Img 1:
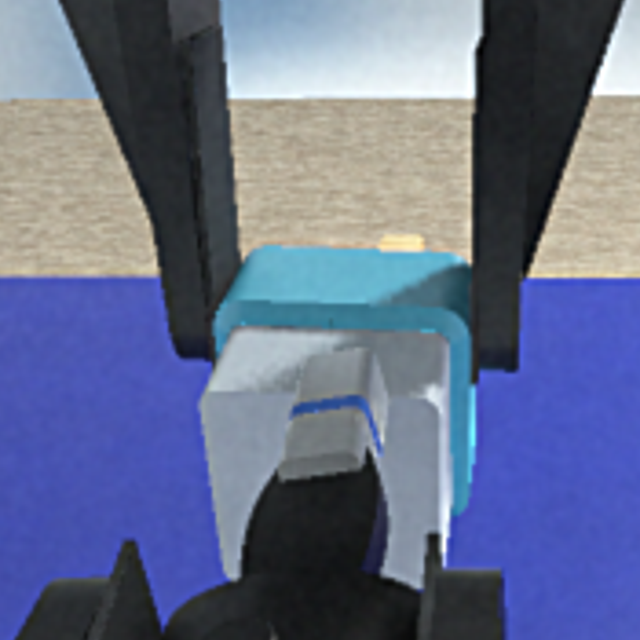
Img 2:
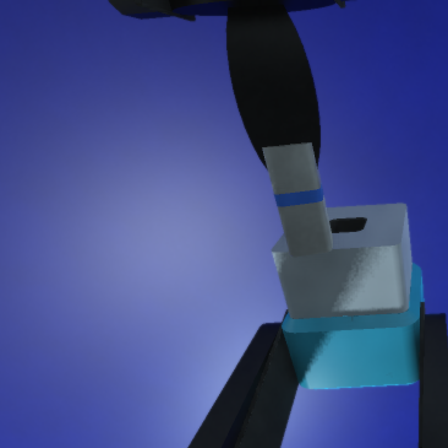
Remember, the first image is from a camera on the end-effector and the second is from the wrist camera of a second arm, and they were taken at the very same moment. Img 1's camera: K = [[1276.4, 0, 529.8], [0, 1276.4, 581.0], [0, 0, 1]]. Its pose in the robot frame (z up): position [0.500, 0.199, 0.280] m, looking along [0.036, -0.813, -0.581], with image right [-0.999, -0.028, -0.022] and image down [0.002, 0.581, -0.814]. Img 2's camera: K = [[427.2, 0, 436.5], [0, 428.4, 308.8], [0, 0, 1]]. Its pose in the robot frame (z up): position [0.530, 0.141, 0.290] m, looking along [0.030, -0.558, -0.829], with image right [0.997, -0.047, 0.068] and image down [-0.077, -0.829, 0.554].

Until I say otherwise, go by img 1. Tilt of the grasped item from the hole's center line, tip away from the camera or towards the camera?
towards
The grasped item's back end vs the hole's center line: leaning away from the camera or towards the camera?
away
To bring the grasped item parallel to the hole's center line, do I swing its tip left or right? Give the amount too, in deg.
right, 2.4°
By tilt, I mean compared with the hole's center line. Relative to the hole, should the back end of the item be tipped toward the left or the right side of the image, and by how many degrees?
Toward the left side, 2.4 degrees
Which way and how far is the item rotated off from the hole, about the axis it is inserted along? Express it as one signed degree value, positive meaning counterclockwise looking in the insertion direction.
+11.7°
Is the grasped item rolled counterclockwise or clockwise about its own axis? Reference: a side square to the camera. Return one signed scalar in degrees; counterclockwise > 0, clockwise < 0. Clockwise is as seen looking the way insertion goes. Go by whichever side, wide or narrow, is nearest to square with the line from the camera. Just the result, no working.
24.5
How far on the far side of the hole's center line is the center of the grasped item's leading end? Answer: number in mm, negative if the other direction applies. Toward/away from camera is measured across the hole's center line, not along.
-10.7
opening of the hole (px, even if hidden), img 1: [326, 495]
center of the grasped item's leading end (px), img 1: [346, 381]
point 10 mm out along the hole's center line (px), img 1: [305, 574]
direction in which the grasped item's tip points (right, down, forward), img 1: [0.00, -0.66, 0.75]
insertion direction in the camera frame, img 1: [0.02, -0.61, 0.79]
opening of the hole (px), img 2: [345, 225]
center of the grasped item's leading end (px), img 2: [312, 248]
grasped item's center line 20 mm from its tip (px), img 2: [270, 67]
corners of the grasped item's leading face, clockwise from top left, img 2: [292, 244], [333, 238], [333, 251], [289, 258]
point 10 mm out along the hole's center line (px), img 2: [333, 155]
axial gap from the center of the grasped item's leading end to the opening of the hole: 1.0 mm
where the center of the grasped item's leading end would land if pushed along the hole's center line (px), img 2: [314, 255]
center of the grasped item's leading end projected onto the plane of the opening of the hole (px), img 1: [348, 374]
